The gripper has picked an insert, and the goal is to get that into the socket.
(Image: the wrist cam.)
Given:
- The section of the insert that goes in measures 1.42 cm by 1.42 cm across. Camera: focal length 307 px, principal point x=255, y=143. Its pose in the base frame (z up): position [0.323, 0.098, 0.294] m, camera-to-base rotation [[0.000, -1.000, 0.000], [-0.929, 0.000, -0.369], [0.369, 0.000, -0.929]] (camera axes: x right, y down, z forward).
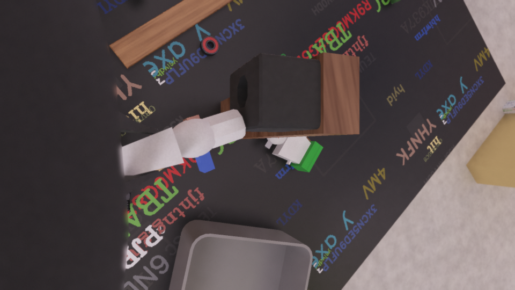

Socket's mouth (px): x=242, y=92
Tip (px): x=239, y=122
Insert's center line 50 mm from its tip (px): x=134, y=157
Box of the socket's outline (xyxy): [237, 75, 247, 108]
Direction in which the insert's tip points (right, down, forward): [0.88, -0.32, 0.36]
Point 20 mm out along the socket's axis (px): x=201, y=89
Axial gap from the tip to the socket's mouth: 2.1 mm
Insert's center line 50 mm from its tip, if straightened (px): x=127, y=119
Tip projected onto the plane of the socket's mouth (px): x=243, y=123

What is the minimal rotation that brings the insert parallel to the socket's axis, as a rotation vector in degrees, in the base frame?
[0, 0, -19]

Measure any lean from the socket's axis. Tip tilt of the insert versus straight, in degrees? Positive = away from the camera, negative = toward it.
+3°

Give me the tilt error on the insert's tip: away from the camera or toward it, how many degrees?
Away from the camera, 3°

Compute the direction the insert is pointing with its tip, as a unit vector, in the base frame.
[0.32, -0.95, -0.01]

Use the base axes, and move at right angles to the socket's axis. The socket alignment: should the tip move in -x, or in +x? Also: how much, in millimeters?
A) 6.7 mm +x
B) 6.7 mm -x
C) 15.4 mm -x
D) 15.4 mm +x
D

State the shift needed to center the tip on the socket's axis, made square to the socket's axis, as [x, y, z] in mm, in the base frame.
[15.4, 0.0, -2.3]

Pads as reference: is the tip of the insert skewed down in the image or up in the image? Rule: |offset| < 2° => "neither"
Up

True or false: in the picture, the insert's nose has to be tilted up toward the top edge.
False

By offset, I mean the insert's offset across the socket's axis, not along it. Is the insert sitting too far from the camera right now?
No

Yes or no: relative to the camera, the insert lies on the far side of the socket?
No
